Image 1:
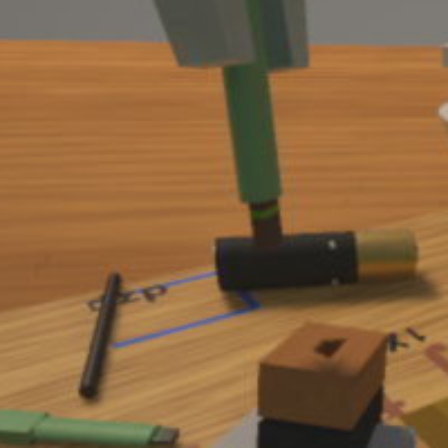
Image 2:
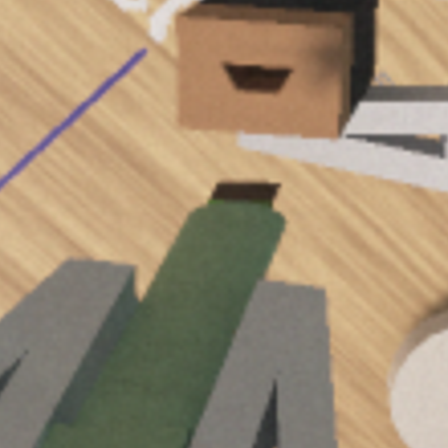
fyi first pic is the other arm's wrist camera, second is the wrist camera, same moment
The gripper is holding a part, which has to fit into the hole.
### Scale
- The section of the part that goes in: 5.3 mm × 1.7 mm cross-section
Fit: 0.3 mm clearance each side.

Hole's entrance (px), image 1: [328, 346]
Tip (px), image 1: [267, 246]
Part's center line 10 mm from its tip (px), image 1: [255, 151]
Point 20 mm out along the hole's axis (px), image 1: [337, 168]
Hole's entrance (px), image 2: [257, 78]
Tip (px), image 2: [251, 190]
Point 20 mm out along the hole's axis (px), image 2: [196, 145]
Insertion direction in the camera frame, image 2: [0.06, -0.26, 0.96]
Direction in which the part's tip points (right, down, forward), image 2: [0.06, -0.40, 0.92]
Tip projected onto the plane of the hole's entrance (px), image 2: [280, 150]
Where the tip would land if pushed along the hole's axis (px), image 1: [265, 344]
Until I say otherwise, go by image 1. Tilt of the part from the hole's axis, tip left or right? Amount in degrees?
8° right
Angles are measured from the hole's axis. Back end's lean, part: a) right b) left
b
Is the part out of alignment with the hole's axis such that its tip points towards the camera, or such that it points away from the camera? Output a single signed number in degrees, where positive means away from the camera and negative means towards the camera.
-2
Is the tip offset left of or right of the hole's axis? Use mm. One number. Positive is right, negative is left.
-6.8
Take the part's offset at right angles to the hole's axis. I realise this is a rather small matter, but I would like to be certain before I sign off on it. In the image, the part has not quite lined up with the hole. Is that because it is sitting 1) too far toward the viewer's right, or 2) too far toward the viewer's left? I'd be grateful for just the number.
2
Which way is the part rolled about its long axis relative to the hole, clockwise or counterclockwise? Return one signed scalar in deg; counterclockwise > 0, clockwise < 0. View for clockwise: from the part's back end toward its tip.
+3
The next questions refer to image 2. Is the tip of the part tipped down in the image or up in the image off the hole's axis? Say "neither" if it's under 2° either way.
Up
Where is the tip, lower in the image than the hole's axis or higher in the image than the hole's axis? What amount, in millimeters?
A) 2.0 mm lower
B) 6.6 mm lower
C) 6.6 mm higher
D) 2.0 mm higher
B
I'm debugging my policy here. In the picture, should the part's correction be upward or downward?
Upward
